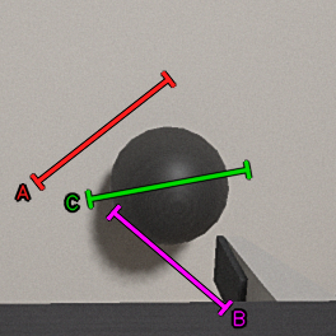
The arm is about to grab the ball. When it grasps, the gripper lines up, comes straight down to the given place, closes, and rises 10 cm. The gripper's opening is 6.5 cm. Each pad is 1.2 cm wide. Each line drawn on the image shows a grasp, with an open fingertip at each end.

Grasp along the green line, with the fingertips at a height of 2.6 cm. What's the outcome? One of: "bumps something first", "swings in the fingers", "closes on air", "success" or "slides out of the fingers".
success
